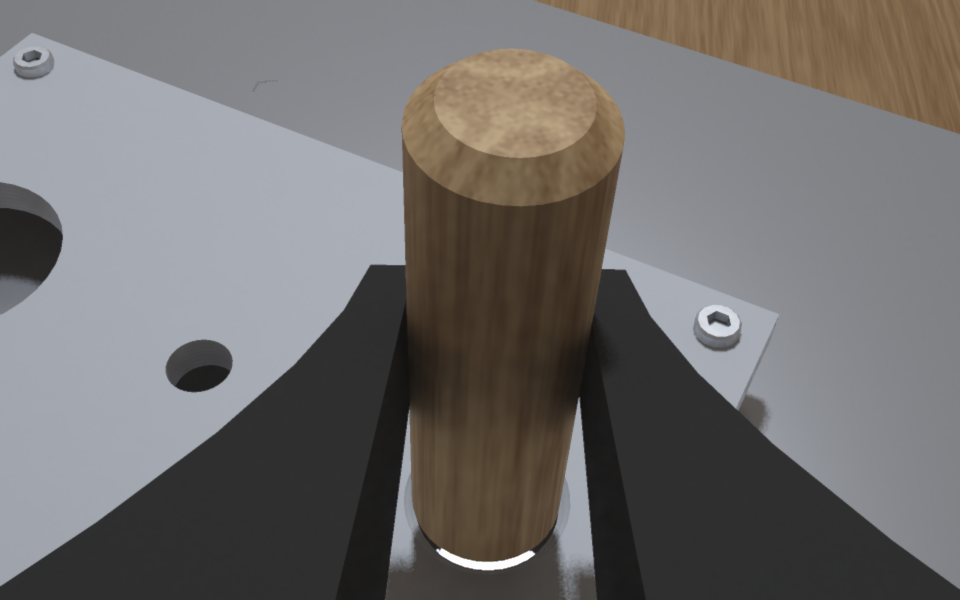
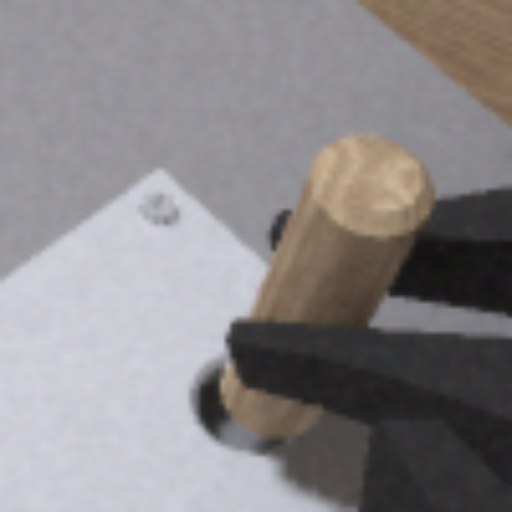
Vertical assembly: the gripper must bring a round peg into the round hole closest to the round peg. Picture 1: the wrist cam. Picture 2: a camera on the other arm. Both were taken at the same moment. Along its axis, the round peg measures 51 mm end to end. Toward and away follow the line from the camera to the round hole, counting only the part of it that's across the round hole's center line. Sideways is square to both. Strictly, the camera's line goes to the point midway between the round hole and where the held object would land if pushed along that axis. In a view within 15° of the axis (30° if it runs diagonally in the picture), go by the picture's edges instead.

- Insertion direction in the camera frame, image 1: [-0.01, 0.65, 0.76]
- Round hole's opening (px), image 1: (487,498)
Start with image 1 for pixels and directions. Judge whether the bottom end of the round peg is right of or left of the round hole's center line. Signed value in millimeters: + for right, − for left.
-0.2
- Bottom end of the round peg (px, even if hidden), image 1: (485,504)
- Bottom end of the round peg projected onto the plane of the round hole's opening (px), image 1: (484,518)
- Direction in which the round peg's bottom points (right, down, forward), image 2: [-0.06, 0.46, 0.88]
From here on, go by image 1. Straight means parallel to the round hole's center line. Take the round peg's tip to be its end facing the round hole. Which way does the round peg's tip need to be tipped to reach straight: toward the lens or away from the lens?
Toward the lens, by 2°.
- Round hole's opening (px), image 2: (249,402)
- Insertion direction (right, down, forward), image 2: [-0.02, 0.46, 0.89]
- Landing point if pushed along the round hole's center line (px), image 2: (264,409)
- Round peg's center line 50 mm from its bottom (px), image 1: (514,109)
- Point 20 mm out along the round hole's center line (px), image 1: (491,377)
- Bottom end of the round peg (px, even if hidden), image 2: (268,400)
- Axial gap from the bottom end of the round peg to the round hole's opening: 2.7 mm
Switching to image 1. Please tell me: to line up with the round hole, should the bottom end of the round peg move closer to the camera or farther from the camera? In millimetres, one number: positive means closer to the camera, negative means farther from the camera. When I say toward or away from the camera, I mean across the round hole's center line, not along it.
-2.3
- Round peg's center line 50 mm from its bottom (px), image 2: (375,178)
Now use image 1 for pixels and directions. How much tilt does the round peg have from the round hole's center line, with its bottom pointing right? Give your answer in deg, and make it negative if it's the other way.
-1
